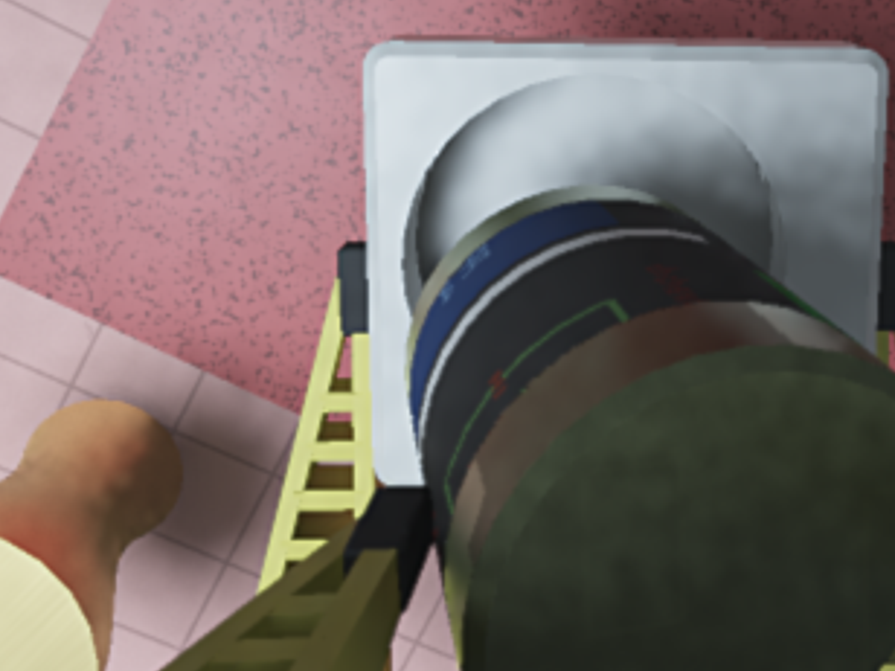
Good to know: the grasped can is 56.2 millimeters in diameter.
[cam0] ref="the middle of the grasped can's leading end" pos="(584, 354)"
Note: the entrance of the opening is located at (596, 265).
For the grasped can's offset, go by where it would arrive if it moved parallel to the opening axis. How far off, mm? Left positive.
2.0 mm

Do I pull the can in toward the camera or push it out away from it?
Pull it in toward the camera, 11.2 mm.

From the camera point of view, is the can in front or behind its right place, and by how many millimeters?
Behind, 11.2 mm

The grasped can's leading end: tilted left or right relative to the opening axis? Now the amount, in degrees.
Left, 11°
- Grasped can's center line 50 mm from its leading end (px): (660, 476)
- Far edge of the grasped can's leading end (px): (583, 507)
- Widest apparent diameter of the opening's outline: 384 px
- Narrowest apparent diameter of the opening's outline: 369 px
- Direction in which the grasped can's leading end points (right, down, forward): [-0.30, -0.18, 0.94]

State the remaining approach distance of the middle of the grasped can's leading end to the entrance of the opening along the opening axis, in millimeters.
Hard to tell when looking along the axis: probably 0 to 20 mm. A look from the side would help.
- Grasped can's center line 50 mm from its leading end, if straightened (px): (581, 480)
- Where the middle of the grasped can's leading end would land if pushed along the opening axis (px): (584, 329)
